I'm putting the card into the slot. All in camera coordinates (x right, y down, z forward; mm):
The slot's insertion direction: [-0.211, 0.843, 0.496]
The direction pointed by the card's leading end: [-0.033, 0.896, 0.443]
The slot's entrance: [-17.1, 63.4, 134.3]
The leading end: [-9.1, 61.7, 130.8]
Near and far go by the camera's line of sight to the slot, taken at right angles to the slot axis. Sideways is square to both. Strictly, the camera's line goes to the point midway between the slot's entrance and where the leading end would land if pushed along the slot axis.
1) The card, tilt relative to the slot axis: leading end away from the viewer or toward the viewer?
toward

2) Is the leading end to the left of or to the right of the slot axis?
right

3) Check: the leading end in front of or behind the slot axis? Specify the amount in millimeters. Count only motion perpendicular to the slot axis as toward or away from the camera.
1.0 mm in front

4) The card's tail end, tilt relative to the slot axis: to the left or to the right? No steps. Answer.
left
